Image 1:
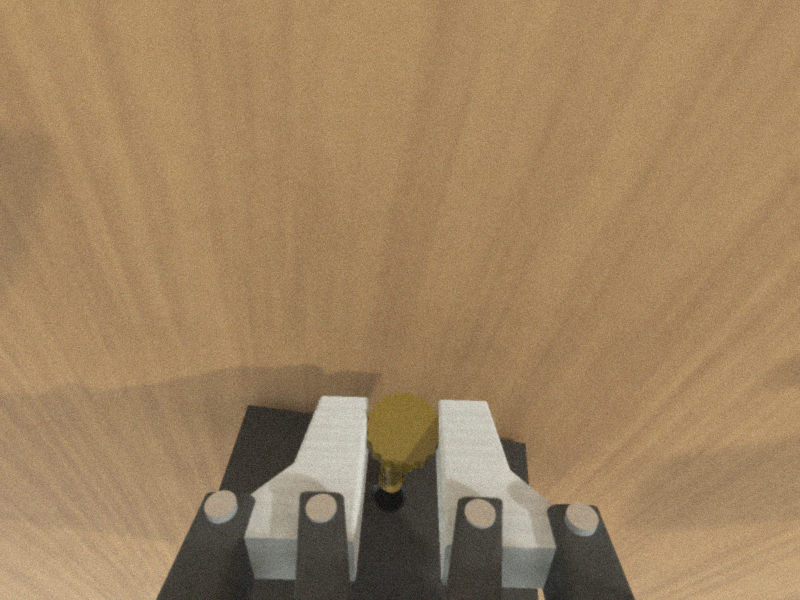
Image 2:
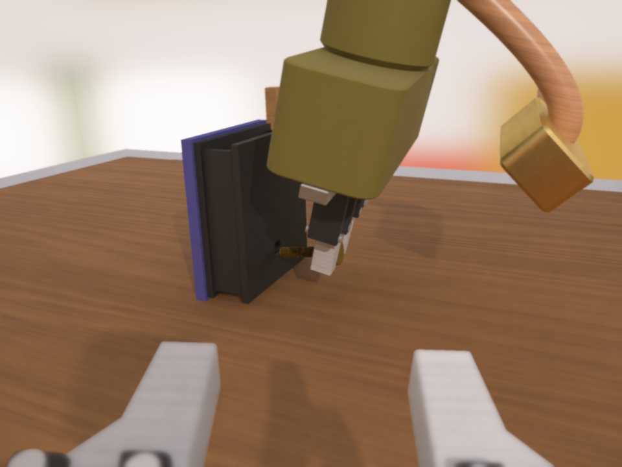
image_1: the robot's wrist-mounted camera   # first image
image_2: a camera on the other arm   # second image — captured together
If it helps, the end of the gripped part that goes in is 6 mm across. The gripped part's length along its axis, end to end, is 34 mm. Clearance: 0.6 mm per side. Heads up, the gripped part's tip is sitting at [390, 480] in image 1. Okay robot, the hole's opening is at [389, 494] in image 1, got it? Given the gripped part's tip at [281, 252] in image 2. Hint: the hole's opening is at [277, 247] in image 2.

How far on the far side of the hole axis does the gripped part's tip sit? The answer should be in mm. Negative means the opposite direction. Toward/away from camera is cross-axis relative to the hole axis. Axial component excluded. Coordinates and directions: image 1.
2.5

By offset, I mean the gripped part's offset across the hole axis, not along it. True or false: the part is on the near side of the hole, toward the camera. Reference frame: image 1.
False

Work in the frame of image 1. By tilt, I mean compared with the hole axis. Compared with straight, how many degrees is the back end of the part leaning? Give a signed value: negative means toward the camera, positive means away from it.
-7.2°

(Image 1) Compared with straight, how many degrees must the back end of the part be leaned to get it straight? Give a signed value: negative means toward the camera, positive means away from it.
+7.2°
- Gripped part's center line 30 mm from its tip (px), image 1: [401, 435]
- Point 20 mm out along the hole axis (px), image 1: [397, 458]
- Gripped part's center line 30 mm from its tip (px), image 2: [331, 251]
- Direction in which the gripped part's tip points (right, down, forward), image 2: [-0.91, 0.02, 0.42]
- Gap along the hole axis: 2.5 mm
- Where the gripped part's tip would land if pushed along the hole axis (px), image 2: [277, 251]
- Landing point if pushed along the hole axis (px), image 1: [389, 484]

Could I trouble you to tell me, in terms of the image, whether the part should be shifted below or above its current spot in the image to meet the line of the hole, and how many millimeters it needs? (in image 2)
Above, 2.3 mm

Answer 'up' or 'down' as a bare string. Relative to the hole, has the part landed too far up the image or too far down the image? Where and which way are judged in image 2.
down
